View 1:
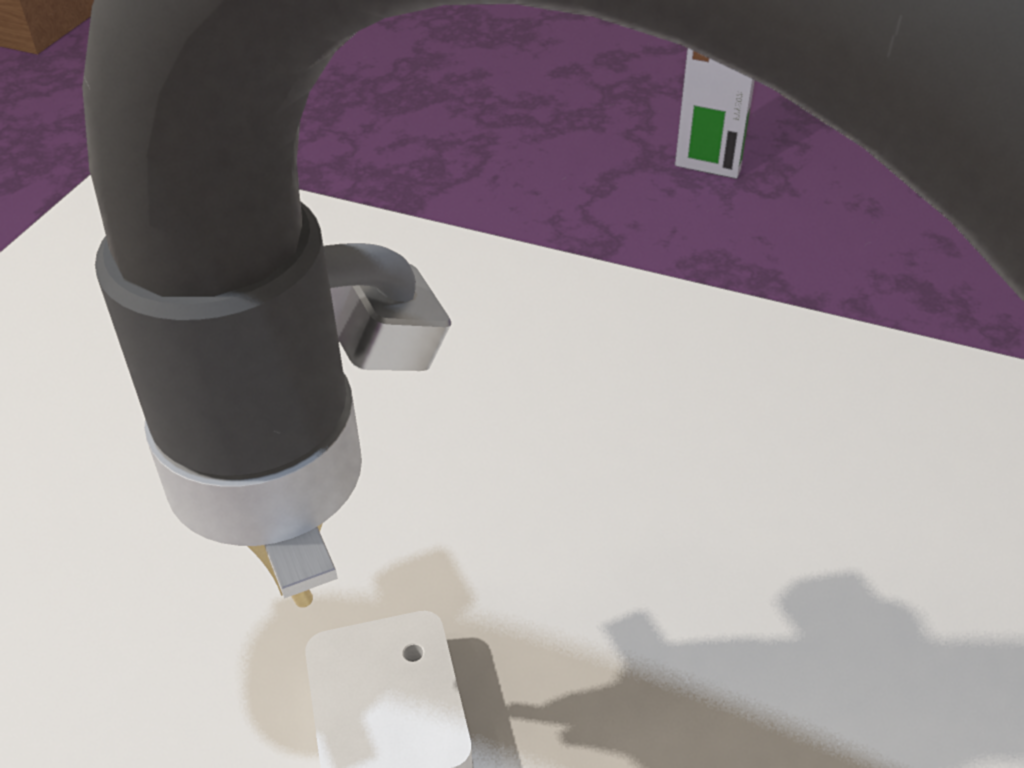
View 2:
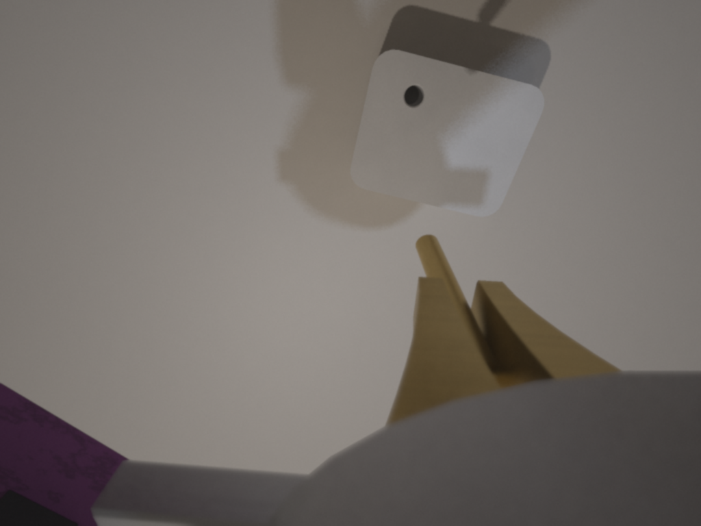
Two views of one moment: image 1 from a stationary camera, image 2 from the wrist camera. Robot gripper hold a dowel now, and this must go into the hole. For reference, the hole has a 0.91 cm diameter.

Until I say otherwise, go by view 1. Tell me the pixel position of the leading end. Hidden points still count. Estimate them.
(304, 599)
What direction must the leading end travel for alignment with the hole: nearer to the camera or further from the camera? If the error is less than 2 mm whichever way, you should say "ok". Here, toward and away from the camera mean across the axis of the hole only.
Further
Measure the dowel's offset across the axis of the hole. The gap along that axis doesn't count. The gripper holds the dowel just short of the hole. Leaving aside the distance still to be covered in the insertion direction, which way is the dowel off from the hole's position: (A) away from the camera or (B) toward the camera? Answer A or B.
B
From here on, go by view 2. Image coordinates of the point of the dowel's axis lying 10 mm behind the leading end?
(433, 260)
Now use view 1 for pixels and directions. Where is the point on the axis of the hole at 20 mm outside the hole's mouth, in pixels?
(410, 628)
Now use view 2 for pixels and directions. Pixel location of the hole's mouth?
(414, 95)
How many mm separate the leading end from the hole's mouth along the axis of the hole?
70 mm
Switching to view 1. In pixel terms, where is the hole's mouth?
(413, 652)
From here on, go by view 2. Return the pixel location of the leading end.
(426, 242)
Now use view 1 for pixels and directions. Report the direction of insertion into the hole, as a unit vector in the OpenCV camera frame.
[0.01, 0.71, 0.70]
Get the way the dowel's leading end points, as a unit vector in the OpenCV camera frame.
[0.09, 0.58, 0.81]
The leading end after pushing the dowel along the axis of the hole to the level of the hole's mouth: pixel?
(326, 691)
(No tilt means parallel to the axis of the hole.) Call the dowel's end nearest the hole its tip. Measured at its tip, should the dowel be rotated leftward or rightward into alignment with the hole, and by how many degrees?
Leftward, 7°
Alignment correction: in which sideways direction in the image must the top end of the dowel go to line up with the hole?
Right
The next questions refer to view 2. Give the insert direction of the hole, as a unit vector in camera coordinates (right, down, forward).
[0.06, -0.44, 0.90]
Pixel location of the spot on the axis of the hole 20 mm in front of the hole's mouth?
(418, 97)
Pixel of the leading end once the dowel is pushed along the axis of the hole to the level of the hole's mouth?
(409, 186)
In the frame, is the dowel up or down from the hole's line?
It's down from the line in the frame.
